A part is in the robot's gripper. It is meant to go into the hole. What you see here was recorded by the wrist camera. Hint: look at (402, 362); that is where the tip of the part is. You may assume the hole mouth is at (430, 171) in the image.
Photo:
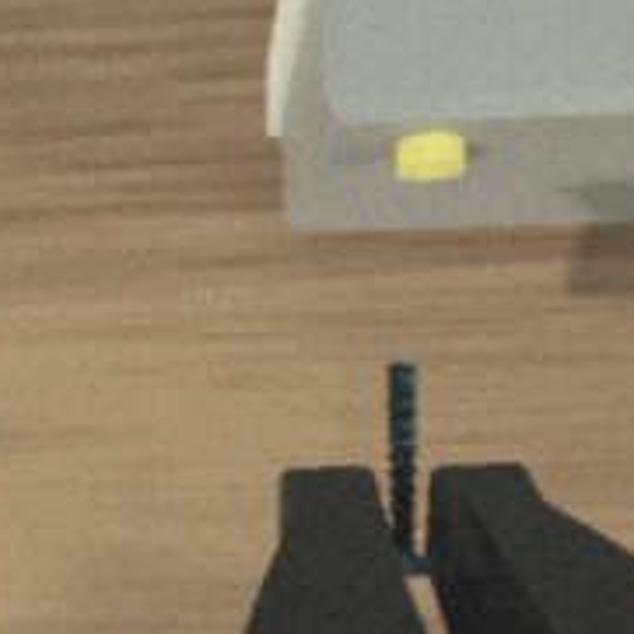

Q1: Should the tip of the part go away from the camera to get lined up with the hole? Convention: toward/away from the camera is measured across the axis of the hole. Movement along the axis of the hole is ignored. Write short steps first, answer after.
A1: Tip at (402, 362), hole at (430, 171)
Gap along the axis ≈ 19.8 mm
Pushed straight in, it lands at (399, 143)
Its miss has a component of 30.4 px toward the camera
Scale that way ≈ 3.01 px/mm
Offset = 30.4 / 3.01 = 10.1 mm
So: yes
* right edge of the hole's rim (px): (450, 169)
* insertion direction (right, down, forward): [-0.01, -1.00, -0.01]
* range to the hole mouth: 12.7 cm
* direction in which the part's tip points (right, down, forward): [0.00, -1.00, 0.00]
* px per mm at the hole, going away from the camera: 2.8
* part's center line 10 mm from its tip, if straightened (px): (403, 473)
